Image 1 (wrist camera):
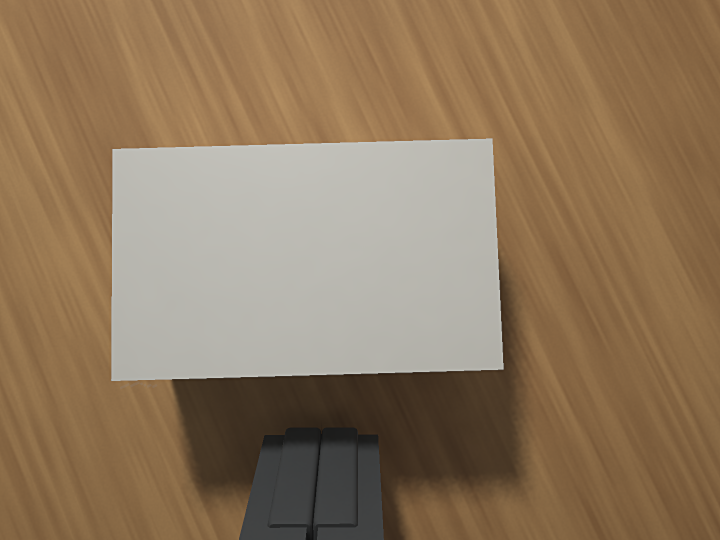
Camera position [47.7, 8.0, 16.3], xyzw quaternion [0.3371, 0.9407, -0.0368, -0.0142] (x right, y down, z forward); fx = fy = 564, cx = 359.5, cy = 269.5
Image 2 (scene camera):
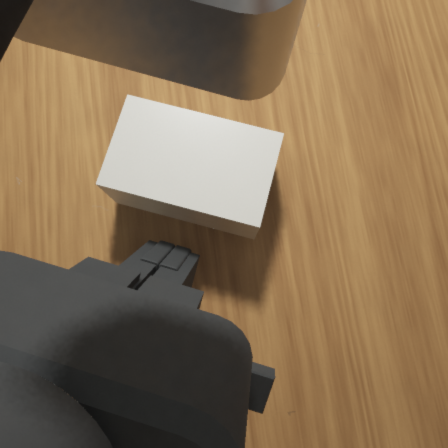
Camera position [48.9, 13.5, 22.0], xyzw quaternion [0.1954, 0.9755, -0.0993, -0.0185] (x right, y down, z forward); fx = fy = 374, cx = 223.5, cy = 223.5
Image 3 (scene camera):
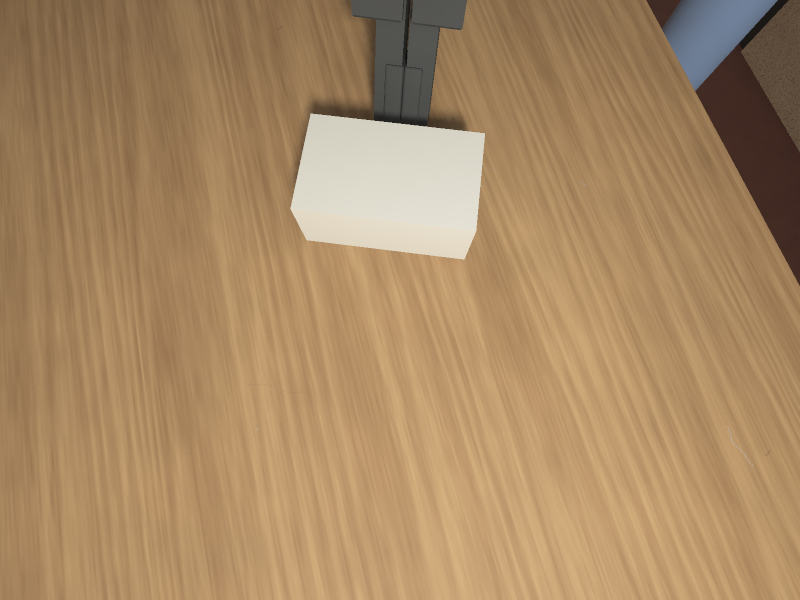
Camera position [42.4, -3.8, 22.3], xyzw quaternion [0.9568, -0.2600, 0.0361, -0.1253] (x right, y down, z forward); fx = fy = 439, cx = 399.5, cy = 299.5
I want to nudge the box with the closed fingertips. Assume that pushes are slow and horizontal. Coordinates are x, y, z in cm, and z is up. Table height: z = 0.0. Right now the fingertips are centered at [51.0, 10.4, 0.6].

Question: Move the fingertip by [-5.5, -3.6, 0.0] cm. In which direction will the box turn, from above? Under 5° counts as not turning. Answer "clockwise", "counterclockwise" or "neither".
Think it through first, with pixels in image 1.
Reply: The push goes from [322, 461] to [393, 234].
In image 1, it goes mostly up.
The center of mass is at [312, 264]. Projected to the push's height, it's at [315, 268].
The push's line passes right of the center of mass.
Pushing up, right of the center of mass, turns it counterclockwise.
Answer: counterclockwise

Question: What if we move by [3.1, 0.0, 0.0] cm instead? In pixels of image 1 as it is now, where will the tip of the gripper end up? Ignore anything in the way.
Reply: [232, 536]
